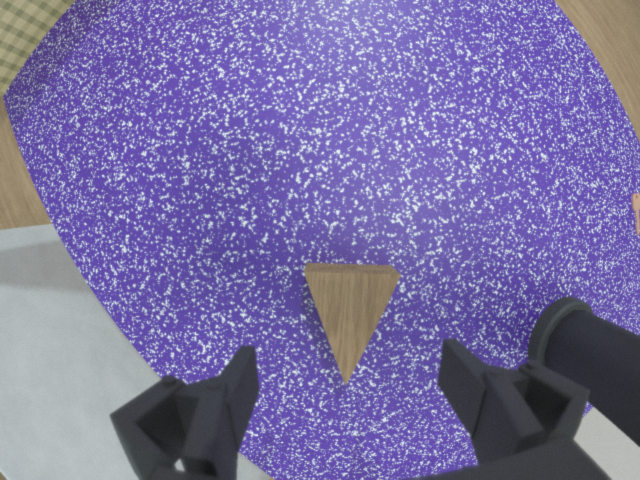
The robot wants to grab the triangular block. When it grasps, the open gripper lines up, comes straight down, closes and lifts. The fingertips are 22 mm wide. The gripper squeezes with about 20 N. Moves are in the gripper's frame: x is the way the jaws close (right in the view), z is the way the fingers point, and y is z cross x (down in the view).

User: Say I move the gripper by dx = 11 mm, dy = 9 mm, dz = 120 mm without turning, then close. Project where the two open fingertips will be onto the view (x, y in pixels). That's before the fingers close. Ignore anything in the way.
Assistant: (303, 300) and (398, 298)

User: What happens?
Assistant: It's held firmly, and lifts cleanly.

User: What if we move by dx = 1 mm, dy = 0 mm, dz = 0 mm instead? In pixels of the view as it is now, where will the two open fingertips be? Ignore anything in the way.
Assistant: (258, 370) and (441, 363)

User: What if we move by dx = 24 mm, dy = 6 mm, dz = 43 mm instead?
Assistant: (318, 340) and (451, 332)

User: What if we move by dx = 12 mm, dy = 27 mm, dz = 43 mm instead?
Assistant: (297, 373) and (428, 366)

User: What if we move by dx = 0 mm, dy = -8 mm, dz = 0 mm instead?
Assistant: (255, 352) and (442, 345)

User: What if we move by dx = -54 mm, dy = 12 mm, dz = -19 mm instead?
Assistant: (127, 402) and (307, 424)

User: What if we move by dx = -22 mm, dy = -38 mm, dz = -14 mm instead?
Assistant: (176, 288) and (401, 287)

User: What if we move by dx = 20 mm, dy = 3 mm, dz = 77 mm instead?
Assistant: (312, 312) and (426, 308)
